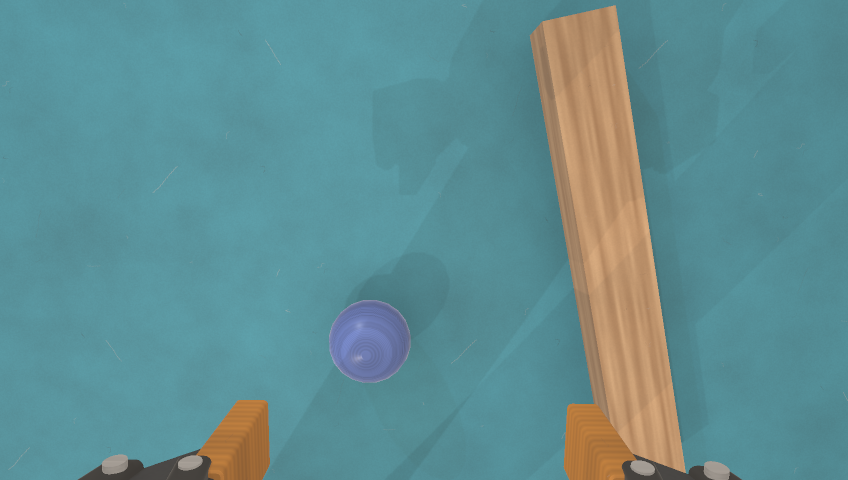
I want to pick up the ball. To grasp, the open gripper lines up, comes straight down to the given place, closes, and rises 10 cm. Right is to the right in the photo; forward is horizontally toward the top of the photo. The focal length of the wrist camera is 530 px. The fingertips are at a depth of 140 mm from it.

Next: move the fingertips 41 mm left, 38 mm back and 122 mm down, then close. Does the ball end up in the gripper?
No
